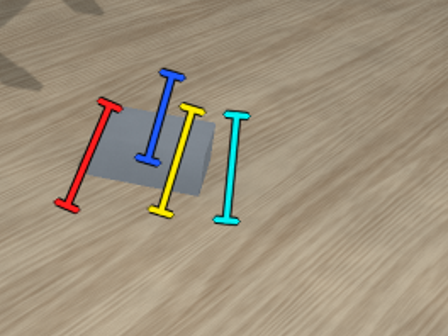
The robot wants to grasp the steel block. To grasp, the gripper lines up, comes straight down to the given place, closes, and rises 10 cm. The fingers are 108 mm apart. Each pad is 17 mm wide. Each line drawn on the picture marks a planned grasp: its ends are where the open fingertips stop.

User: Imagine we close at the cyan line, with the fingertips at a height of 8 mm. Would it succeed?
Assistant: No
